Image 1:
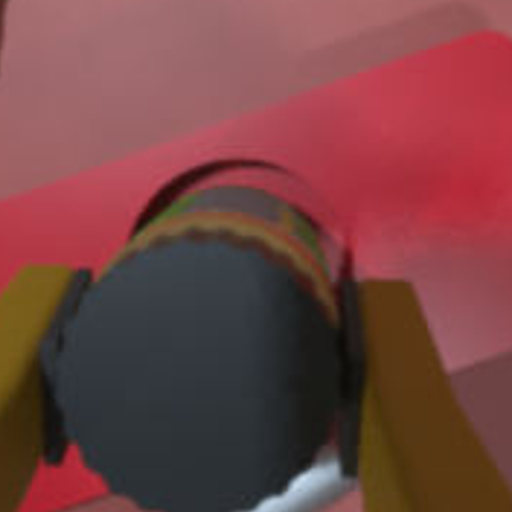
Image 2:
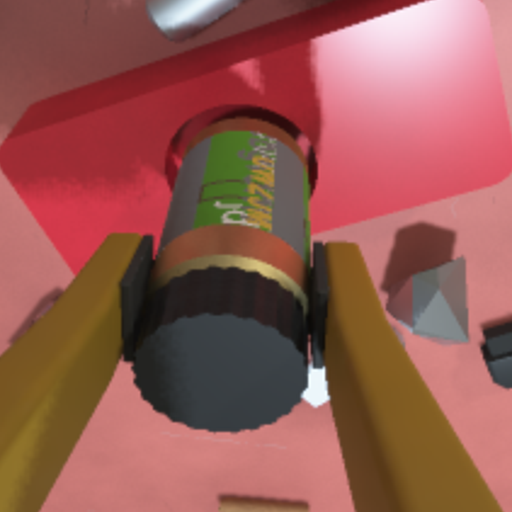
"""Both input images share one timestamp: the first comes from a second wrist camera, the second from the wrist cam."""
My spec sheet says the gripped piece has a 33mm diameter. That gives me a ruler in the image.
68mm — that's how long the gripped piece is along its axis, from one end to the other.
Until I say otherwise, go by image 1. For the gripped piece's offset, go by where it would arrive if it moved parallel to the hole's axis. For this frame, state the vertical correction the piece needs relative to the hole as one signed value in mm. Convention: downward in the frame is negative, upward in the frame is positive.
+1 mm

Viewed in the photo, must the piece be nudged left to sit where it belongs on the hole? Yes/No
No

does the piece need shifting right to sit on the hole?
yes
